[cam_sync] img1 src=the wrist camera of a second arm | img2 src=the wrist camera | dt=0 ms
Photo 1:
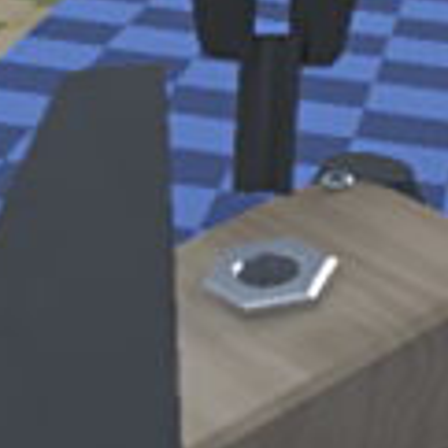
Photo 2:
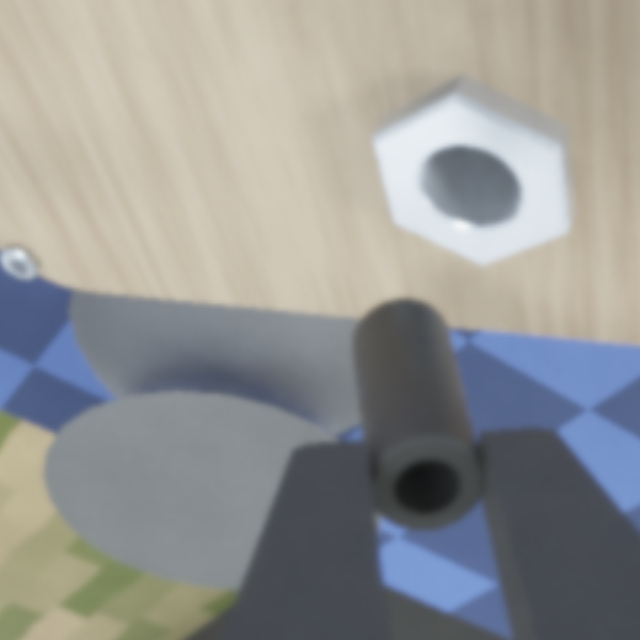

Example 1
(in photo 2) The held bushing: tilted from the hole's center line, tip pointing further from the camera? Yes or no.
Yes

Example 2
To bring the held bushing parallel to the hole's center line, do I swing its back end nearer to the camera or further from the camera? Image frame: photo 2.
Further

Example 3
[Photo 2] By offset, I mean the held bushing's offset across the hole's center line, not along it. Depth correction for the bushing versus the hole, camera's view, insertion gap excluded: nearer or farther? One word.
nearer

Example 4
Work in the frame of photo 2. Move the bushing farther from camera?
No

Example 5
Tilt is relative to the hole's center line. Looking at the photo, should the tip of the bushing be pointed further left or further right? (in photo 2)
It should be pointed further right.

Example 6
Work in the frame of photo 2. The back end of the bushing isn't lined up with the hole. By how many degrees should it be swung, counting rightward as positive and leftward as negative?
-16°
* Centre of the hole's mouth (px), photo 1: [268, 269]
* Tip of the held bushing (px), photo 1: [261, 194]
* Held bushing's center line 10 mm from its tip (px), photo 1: [267, 110]
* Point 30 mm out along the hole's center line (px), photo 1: [242, 50]
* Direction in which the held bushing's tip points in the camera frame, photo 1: [-0.06, 1.00, 0.06]
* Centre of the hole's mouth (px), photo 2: [469, 188]
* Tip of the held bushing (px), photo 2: [401, 343]
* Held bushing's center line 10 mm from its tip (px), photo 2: [414, 414]
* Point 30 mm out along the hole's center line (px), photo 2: [342, 506]
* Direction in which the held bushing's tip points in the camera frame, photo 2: [-0.03, -0.66, 0.75]
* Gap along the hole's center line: 12.9 mm
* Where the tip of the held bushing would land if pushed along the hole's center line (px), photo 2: [451, 219]
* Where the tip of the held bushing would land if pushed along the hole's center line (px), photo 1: [272, 285]
